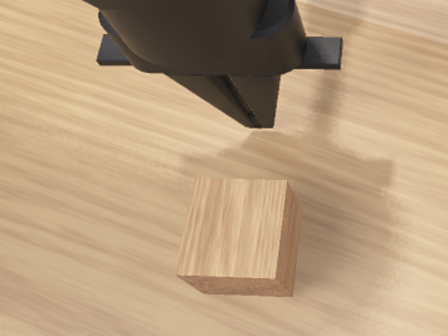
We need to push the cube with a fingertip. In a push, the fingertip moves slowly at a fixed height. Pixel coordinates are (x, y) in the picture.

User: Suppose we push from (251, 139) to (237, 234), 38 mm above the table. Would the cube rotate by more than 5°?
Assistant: No
